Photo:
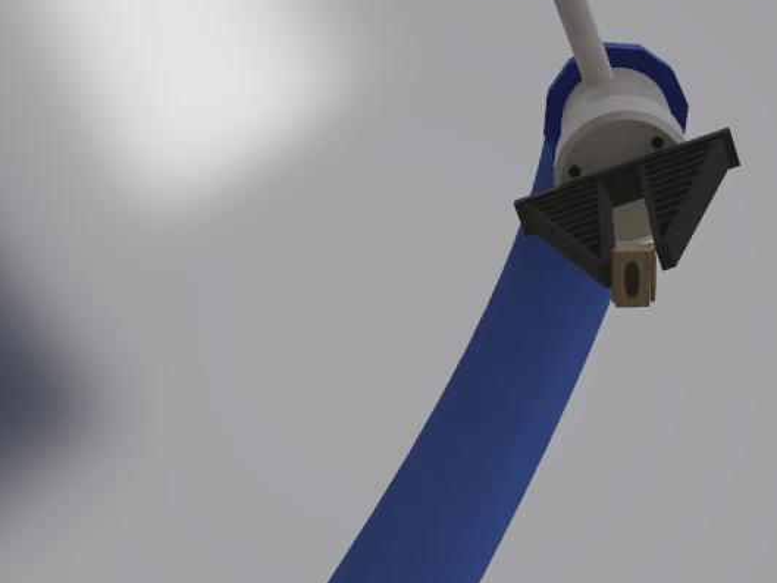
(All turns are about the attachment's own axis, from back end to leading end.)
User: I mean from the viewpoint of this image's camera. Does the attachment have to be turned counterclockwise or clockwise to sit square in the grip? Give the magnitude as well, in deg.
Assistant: Counterclockwise, 17°
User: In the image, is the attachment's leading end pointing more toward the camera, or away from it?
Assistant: Toward
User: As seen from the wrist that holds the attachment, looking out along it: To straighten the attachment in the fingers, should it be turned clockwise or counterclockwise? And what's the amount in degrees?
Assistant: Clockwise, 17°
